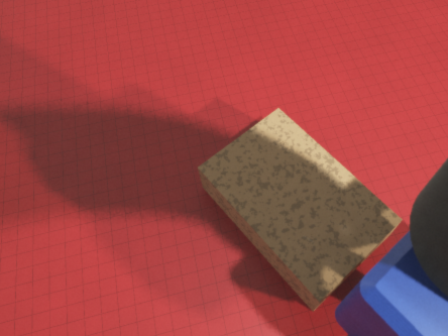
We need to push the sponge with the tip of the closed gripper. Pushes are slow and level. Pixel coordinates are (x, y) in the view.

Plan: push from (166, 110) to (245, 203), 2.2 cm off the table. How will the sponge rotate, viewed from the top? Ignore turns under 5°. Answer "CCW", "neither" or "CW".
CCW
